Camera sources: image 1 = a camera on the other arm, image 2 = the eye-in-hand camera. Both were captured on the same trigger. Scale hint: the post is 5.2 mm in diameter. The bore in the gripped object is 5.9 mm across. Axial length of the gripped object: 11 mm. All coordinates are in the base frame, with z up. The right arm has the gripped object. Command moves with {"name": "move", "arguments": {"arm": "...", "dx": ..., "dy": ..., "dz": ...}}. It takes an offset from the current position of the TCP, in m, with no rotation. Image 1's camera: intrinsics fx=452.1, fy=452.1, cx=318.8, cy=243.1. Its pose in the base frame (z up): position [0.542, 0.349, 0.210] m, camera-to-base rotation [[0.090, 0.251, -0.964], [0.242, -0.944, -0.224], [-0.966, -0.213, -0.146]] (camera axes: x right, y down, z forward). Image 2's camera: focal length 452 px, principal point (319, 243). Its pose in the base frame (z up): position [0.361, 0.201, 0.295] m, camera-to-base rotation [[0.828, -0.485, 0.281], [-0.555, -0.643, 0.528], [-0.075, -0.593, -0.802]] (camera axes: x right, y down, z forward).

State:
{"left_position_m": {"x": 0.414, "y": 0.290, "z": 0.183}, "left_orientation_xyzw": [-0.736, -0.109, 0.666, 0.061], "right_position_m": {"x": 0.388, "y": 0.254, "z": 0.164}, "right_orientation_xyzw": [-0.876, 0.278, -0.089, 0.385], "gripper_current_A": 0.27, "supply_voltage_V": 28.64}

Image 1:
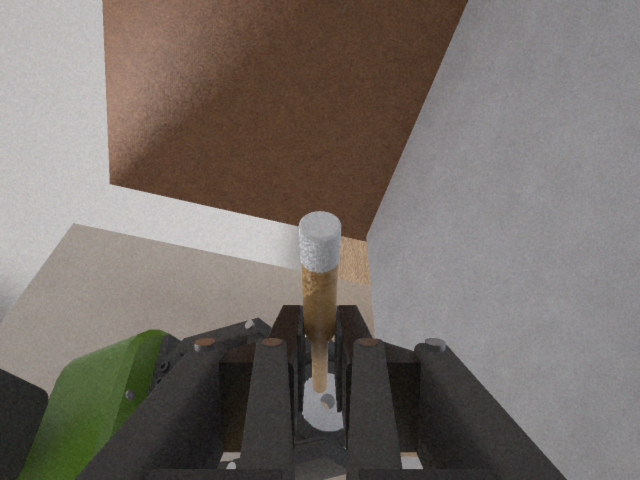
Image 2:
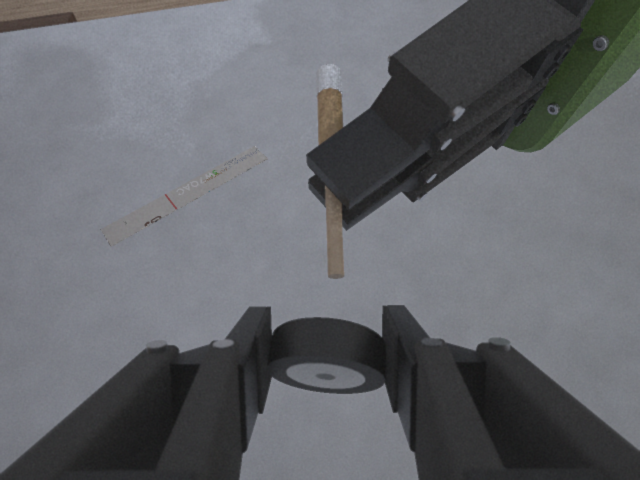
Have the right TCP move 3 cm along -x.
{"name": "move", "arguments": {"arm": "right", "dx": -0.030, "dy": 0.000, "dz": 0.000}}
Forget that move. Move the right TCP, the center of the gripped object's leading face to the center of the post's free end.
{"name": "move", "arguments": {"arm": "right", "dx": 0.012, "dy": 0.013, "dz": 0.008}}
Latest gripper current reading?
0.27 A
